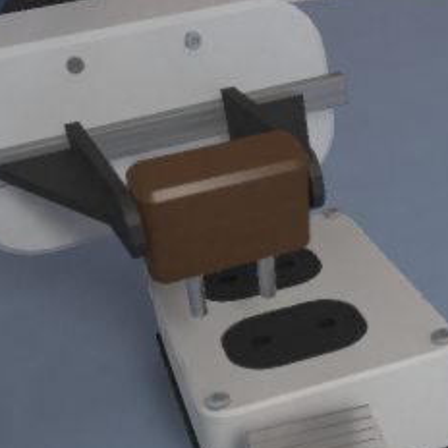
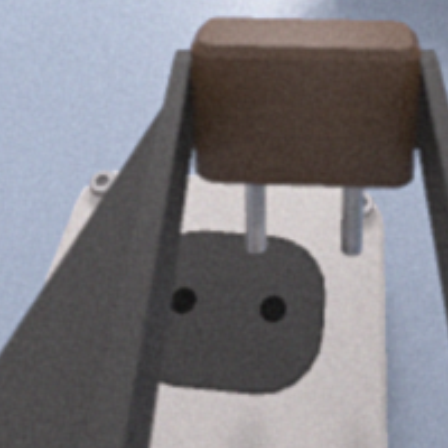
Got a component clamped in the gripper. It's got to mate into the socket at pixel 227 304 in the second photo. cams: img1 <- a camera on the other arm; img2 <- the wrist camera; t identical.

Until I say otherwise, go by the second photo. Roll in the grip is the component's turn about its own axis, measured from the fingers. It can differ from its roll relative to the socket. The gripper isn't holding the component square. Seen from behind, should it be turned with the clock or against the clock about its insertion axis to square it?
It should be turned against the clock.

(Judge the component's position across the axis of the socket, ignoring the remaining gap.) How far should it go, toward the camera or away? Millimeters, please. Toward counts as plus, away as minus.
+1.6 mm

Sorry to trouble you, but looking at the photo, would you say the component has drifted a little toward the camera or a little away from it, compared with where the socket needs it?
away

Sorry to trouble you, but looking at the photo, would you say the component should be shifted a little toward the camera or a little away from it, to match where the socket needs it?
toward

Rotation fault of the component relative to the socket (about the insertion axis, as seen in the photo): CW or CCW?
CCW

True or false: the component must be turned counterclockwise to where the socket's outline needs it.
False

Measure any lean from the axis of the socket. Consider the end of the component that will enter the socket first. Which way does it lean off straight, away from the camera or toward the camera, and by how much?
Toward the camera, 18°

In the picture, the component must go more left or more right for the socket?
More left

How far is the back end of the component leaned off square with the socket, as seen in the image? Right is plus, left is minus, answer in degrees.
2°

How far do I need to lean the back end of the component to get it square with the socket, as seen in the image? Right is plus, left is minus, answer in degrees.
-2°
